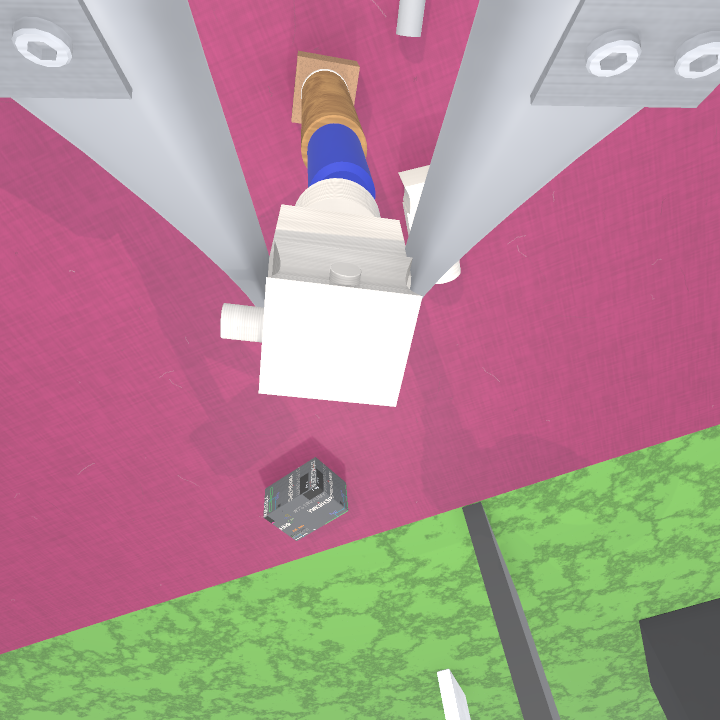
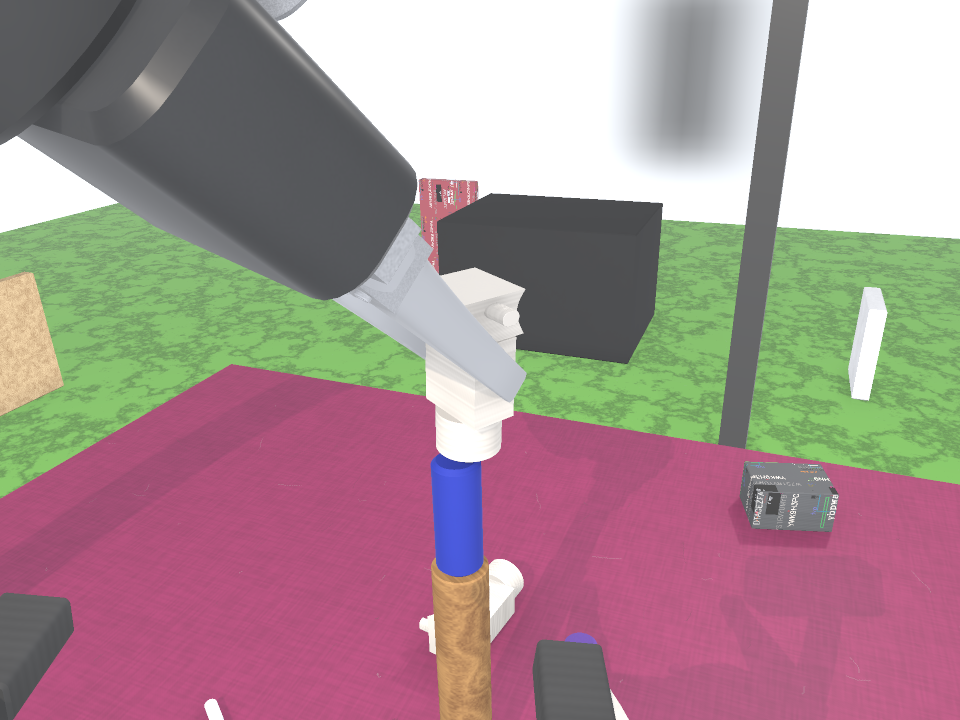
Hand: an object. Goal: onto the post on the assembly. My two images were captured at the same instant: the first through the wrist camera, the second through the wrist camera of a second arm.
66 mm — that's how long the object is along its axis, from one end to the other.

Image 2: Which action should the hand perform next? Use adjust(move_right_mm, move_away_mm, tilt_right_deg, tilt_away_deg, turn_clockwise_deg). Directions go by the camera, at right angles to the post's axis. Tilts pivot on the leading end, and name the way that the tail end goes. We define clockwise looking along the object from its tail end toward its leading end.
adjust(-5.2, -2.1, -2, 2, 0)
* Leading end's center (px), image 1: [336, 221]
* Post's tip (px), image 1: [342, 198]
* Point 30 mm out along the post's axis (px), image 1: [349, 239]
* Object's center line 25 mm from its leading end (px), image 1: [336, 258]
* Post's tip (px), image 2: [455, 458]
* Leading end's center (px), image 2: [468, 444]
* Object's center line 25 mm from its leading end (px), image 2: [469, 387]
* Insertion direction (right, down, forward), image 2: [0.02, 0.92, 0.40]
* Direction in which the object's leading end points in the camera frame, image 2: [-0.01, 0.90, 0.43]
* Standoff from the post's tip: 4.9 mm
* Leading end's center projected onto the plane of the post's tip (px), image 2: [468, 455]
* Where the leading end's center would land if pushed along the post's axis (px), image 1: [335, 215]
